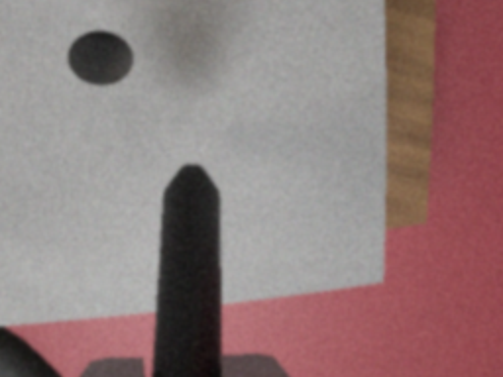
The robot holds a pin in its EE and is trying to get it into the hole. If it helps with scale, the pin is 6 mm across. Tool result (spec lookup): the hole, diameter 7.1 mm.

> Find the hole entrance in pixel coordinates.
(100, 58)
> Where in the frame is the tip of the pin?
(192, 174)
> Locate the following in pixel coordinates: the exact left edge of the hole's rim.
(67, 58)
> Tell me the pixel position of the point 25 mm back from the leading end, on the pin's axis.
(187, 367)
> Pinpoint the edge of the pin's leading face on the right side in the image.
(206, 175)
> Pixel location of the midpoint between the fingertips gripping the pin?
(182, 371)
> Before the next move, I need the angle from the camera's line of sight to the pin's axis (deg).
42°
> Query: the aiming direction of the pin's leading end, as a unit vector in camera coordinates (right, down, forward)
[0.06, -0.60, 0.80]
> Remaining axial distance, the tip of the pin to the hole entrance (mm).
7.9 mm
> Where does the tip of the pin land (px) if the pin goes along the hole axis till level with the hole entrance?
(189, 128)
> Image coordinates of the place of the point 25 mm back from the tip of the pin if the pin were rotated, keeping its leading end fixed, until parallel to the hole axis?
(201, 367)
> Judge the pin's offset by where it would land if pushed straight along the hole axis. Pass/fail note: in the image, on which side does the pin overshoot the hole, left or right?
Right
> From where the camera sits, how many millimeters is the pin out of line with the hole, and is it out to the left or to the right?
9.9 mm, to the right
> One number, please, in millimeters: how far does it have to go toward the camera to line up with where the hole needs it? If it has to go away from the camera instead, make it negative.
+9.4 mm
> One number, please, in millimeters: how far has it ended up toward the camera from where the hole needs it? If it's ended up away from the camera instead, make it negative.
-9.4 mm
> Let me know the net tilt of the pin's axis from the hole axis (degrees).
3°
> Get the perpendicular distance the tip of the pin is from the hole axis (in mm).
13.7 mm
